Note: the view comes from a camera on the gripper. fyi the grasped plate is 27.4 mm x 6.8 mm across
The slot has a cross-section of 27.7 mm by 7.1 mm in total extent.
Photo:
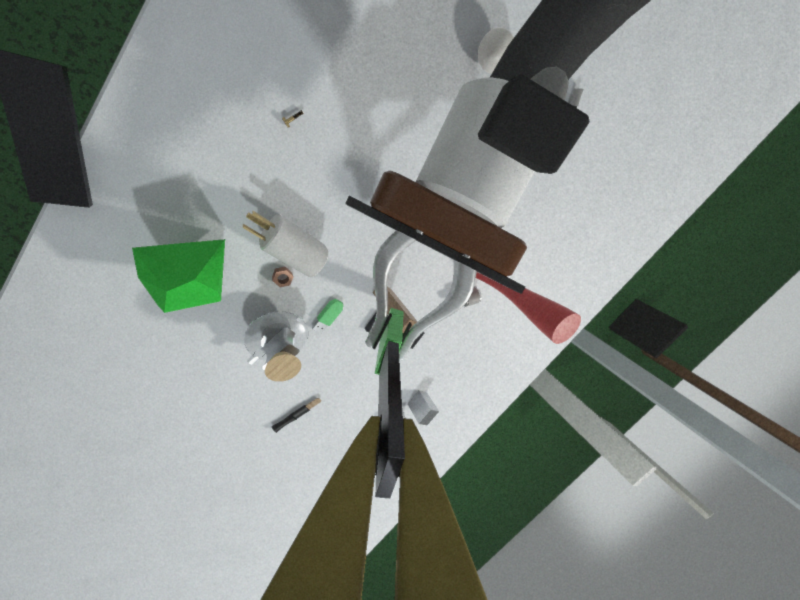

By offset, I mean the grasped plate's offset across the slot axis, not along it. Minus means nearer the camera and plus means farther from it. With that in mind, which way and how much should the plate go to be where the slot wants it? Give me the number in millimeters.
+3.5 mm
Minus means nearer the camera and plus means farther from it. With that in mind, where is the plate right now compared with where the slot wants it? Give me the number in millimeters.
-3.5 mm
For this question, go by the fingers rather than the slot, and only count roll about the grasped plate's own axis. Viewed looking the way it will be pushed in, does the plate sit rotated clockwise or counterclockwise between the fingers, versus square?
clockwise
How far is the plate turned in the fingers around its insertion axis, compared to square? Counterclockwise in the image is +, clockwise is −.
-9°
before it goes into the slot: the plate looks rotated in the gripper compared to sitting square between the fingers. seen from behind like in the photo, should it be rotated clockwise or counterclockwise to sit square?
counterclockwise
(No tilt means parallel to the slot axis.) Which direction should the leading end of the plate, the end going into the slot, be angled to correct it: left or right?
right
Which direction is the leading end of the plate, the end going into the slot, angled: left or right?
left
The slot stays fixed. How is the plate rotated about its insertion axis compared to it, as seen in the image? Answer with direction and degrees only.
counterclockwise 4 degrees
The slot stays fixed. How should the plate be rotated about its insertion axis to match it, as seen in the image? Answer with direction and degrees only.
clockwise 4 degrees
